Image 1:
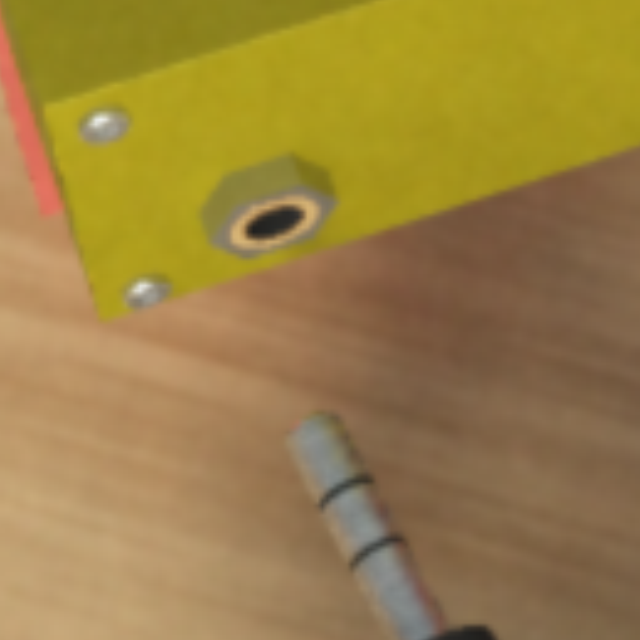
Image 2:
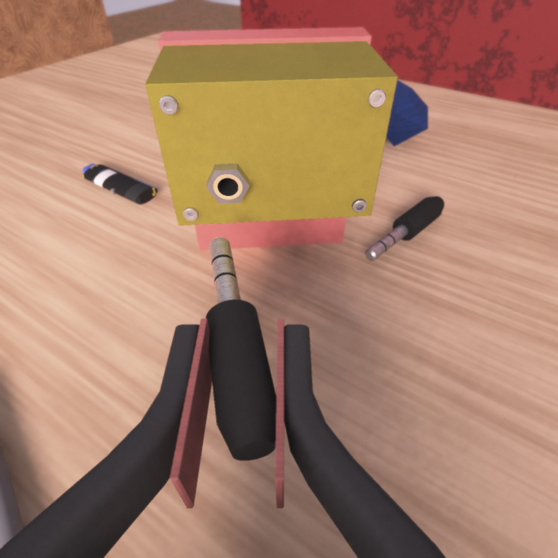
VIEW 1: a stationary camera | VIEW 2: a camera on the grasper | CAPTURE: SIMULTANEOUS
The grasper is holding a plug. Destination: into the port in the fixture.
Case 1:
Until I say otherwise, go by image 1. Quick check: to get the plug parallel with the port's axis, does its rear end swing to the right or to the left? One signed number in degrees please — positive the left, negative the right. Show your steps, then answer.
Tip at (308, 423)
20 mm back along its center line: (392, 581)
If it were straight, that would be at (367, 590)
The difference has a component of 26.1 px to the right
At about 9.86 px/mm, that's 26.1 / 9.86 = 2.6 mm
Its rear end leans asin(2.6 / 20) = 7° that way, so its tip points to the left
Final answer: 7
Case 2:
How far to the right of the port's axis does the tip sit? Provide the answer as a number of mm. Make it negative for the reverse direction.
-3.6
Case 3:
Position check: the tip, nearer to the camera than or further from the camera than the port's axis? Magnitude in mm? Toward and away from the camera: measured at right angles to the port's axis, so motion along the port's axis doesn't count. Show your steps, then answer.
Image 1: tip at (308, 423), port at (274, 222)
Image 2: tip at (219, 243), port at (228, 187)
Let g be the gap along the axis, d the offset away from image 1's camera, and s the offset to the right in image 1
s ≈ -3.6 mm
In image 1 it looks 21.0 mm out along the axis: 0.89 g + 0.46 d = 21.0
In image 2 it looks 17.0 mm out along the axis: 0.52 g + 0.84 d - 0.16 s = 17.0
Solving: g = 19.8 mm, d = 7.3 mm
Final answer: 7.3 mm further
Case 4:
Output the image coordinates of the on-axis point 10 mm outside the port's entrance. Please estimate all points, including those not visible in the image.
(302, 302)
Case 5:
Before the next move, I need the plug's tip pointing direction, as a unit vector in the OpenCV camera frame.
[-0.47, -0.74, 0.48]
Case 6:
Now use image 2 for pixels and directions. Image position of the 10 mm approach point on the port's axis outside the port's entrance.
(227, 204)
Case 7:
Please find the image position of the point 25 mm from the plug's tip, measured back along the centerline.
(229, 302)
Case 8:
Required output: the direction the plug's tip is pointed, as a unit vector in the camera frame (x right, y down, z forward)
[-0.22, -0.70, 0.68]
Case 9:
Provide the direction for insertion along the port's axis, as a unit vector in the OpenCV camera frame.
[-0.09, -0.71, 0.70]
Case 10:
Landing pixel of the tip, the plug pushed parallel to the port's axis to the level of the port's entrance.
(221, 206)
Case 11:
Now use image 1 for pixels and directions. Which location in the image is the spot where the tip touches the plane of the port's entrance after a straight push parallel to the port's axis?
(252, 264)
